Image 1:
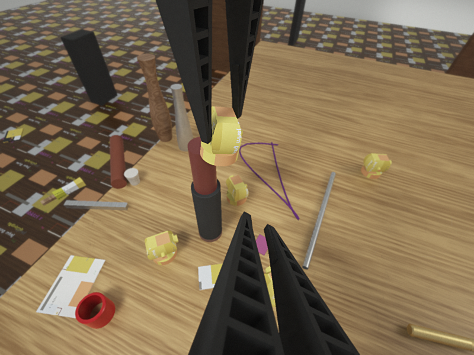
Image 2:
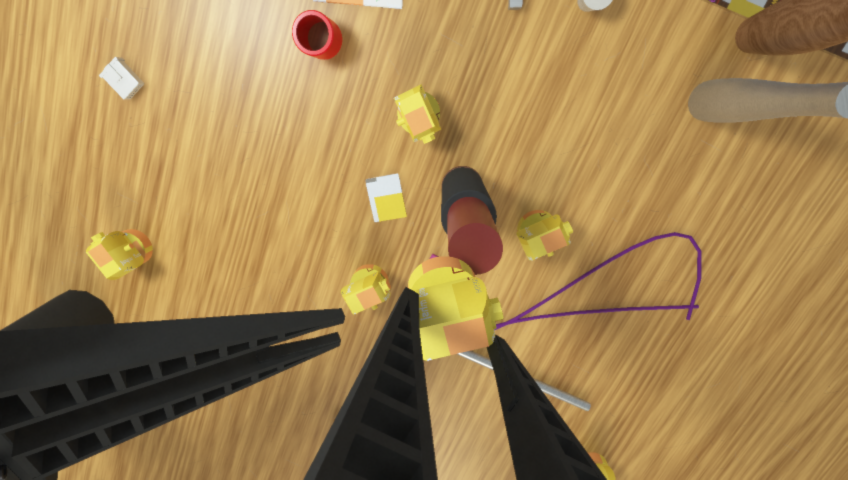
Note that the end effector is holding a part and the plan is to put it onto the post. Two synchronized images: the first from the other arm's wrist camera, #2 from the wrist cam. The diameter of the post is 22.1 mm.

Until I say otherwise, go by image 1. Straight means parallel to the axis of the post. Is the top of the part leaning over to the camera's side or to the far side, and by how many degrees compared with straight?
To the far side, 6 degrees.
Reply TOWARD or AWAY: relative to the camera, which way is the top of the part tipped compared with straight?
AWAY
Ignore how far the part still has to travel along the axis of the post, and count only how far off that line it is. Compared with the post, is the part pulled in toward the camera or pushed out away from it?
Pulled in
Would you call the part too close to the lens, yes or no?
Yes
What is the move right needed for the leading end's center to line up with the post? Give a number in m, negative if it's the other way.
-0.013
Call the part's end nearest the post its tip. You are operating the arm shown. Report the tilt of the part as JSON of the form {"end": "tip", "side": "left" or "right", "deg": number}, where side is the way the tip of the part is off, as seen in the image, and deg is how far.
{"end": "tip", "side": "left", "deg": 9}
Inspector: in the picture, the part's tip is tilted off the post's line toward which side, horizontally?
Left
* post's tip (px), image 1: (201, 145)
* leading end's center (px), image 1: (219, 154)
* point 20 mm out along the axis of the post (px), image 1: (199, 124)
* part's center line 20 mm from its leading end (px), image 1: (222, 131)
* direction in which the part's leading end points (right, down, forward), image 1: [-0.18, 0.74, 0.65]
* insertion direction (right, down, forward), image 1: [-0.03, 0.67, 0.75]
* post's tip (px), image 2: (475, 249)
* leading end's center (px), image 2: (442, 286)
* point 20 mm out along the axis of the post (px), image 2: (479, 267)
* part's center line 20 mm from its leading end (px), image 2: (448, 315)
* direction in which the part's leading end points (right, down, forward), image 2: [-0.06, -0.42, 0.90]
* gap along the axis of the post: 0.003 m
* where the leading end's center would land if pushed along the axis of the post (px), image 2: (442, 283)
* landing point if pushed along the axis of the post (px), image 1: (219, 157)
